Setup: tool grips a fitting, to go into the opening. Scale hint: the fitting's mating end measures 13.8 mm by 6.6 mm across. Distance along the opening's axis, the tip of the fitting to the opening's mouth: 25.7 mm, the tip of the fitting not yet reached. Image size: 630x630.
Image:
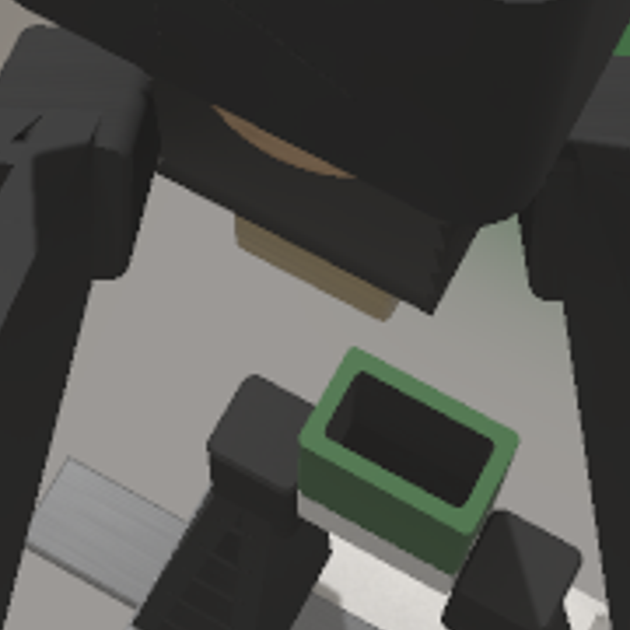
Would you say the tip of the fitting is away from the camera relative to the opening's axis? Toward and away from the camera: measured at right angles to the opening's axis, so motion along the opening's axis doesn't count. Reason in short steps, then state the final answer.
Tip at (329, 251), opening at (409, 438)
Gap along the axis ≈ 25.7 mm
Pushed straight in, it lands at (324, 345)
Its miss has a component of 83.1 px away from the camera
Scale that way ≈ 10.9 px/mm
Offset = 83.1 / 10.9 = 7.6 mm
Answer: Yes
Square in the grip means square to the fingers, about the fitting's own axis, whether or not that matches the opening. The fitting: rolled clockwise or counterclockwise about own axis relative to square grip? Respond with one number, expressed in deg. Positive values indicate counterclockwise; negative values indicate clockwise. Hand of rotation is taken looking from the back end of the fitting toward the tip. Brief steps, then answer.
Across its tip, its midline runs from (257, 214) to (402, 289)
Square in the fingers, that would run from (246, 247) to (411, 255)
So it's rolled about 26° clockwise
Answer: -26
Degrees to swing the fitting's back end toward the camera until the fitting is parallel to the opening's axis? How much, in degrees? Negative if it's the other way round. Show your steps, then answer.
If it were straight, the fitting would be seen about 19° from end-on
It's seen about 19° from end-on
Its back end leans 19 - 19 = 0°
Answer: 0
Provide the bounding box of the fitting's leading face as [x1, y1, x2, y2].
[237, 181, 420, 323]
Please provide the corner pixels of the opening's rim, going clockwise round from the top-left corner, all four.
(358, 368), (498, 442), (461, 511), (321, 434)
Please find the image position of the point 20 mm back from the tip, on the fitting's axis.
(334, 159)
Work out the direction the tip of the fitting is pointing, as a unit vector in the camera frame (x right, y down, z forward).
[-0.06, 0.42, 0.91]
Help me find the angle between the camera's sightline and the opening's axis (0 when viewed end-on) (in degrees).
14
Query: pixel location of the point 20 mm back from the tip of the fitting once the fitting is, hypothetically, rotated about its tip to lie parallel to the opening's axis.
(334, 159)
